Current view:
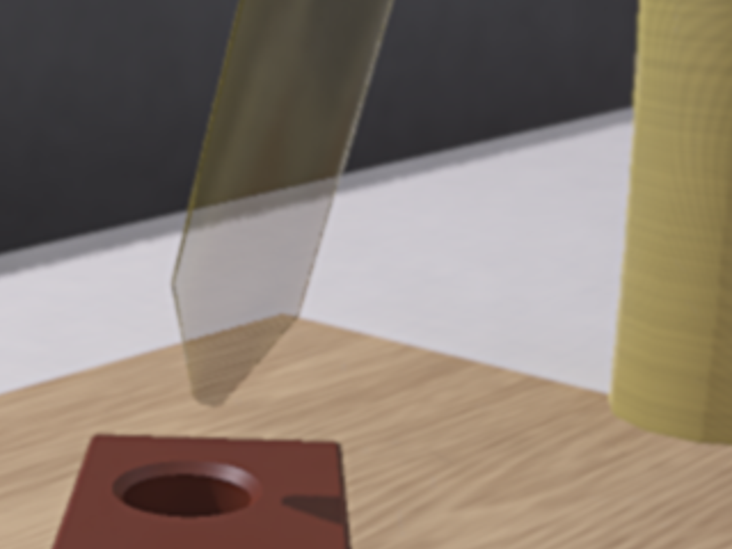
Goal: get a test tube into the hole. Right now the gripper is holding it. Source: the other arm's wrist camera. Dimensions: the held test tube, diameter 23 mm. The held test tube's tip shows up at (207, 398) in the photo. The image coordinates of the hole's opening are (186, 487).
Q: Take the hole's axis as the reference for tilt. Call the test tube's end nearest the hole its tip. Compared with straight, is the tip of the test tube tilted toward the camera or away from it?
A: The tip is tilted 9° away from the camera.
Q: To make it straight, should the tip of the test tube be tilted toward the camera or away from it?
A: The tip should be tilted 9° toward the camera.
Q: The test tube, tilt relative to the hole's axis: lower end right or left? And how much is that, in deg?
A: left, 13°
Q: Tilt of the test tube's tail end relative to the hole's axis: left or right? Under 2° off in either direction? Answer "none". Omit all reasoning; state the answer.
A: right
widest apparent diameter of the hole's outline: 129 px
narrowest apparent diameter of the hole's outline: 49 px
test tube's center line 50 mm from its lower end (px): (278, 136)
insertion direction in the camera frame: [0.03, 0.94, 0.33]
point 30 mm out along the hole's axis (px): (187, 332)
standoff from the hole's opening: 17.6 mm
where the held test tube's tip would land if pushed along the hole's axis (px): (206, 488)
